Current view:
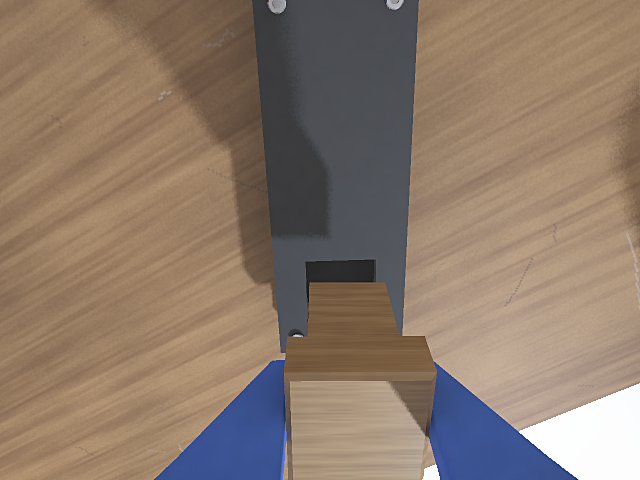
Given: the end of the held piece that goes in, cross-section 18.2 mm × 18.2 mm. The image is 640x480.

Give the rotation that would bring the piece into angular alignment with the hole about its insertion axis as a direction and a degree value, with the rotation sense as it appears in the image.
anticlockwise 2 deg
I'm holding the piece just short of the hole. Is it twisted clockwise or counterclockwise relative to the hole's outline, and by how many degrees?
Clockwise, 2 degrees.
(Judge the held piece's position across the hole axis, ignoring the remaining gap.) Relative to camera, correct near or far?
Far
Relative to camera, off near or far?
Near
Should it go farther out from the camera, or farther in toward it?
Farther out from the camera, 4 mm.
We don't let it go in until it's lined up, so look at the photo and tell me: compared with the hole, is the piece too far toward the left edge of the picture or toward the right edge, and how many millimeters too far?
Toward the right edge, 1 mm
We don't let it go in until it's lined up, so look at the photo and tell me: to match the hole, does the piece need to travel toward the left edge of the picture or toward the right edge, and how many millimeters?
Toward the left edge, 1 mm
